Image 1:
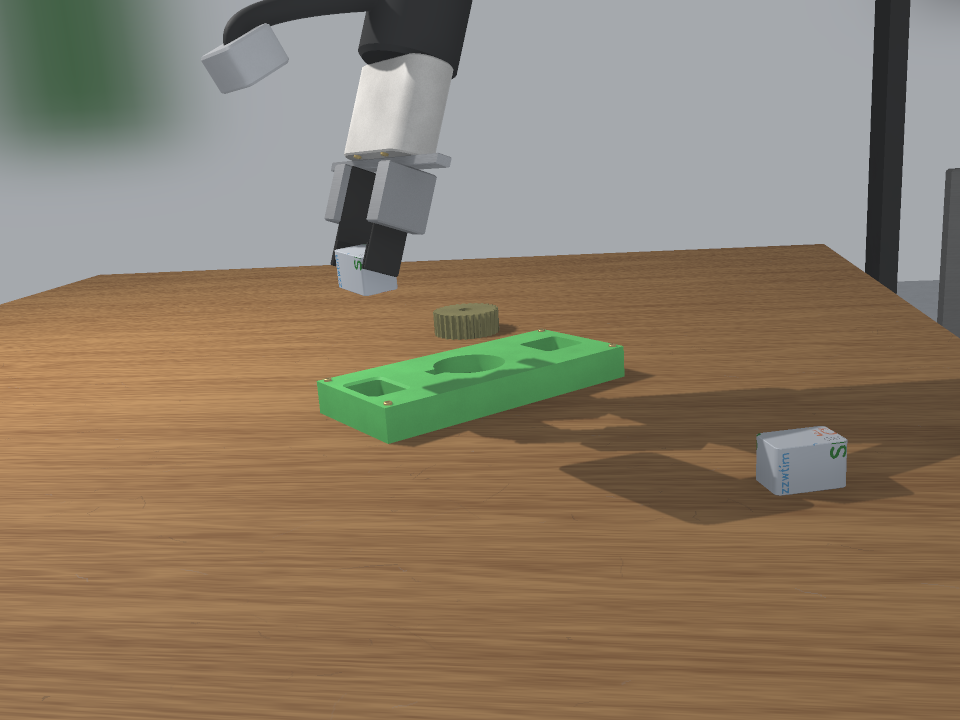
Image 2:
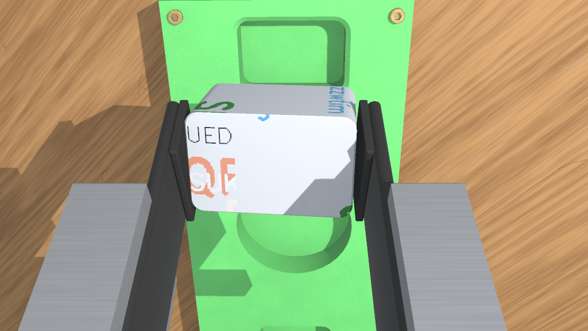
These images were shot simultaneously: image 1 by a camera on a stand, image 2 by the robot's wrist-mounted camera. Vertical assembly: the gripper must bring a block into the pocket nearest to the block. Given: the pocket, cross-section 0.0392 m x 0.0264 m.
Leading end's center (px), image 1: (368, 288)
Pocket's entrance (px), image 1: (375, 386)
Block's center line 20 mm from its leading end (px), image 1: (364, 256)
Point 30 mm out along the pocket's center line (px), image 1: (371, 340)
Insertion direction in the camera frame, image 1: [0.07, 0.97, 0.25]
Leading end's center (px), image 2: (282, 129)
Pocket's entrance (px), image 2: (291, 58)
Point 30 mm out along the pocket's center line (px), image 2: (287, 84)
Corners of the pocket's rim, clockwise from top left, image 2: (235, 21), (346, 21), (344, 93), (239, 93)
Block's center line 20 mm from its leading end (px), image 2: (272, 160)
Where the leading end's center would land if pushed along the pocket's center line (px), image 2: (291, 61)
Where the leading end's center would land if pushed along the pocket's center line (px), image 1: (377, 385)
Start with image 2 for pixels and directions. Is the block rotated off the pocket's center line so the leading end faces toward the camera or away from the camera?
Away
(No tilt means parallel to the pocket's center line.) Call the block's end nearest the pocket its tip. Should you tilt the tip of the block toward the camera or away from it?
toward
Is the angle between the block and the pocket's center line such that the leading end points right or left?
Right
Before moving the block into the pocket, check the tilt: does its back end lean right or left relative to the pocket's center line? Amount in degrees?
Left, 4°
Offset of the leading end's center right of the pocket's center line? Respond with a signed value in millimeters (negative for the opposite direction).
0
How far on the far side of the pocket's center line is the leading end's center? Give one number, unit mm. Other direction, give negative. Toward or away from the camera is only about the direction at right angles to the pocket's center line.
1
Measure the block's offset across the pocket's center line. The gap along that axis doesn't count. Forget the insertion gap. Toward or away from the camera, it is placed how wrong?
Too far away from the camera
